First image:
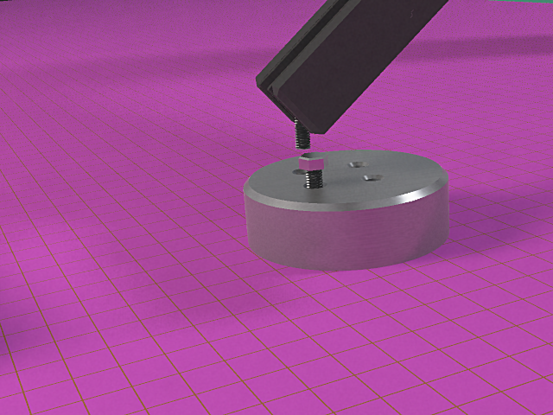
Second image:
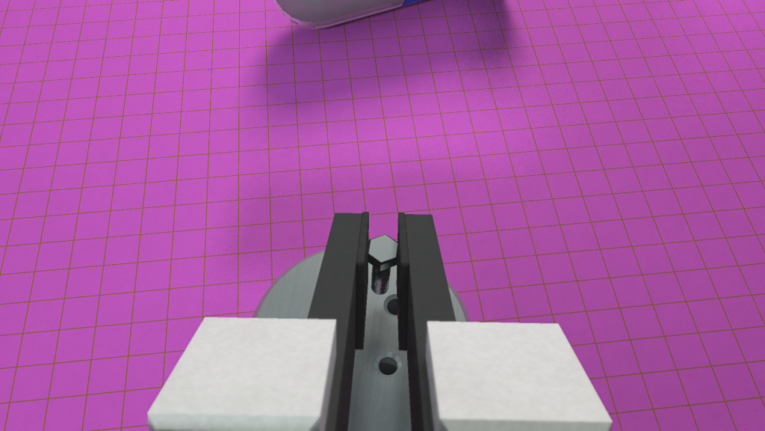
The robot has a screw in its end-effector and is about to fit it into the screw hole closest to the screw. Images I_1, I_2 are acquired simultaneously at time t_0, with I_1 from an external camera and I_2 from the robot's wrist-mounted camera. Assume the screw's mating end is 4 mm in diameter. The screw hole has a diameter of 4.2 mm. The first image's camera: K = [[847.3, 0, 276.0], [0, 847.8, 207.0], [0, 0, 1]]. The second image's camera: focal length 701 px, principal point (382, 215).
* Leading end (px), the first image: (303, 148)
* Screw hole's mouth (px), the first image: (303, 171)
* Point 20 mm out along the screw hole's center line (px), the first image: (297, 94)
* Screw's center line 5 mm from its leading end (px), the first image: (302, 128)
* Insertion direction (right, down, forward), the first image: [0.08, 0.95, 0.30]
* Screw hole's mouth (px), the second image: (396, 305)
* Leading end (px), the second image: (379, 287)
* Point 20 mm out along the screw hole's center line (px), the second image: (398, 261)
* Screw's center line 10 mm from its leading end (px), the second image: (381, 266)
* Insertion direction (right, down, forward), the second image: [-0.01, 0.56, 0.83]
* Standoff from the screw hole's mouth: 7.0 mm
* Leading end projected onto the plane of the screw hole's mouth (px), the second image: (379, 301)
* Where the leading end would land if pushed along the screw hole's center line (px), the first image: (304, 175)

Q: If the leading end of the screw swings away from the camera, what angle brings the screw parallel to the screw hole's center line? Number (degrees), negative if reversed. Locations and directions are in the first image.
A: 3

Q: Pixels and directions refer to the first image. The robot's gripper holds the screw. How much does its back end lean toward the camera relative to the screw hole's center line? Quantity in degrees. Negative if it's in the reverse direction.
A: -3

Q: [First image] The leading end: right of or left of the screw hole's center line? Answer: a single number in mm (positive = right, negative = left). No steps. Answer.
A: 0.4

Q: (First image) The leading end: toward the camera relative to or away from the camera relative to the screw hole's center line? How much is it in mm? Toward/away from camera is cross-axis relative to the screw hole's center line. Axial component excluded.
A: Toward, 3.9 mm

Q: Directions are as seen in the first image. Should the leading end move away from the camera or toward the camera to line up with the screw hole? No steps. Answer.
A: Away
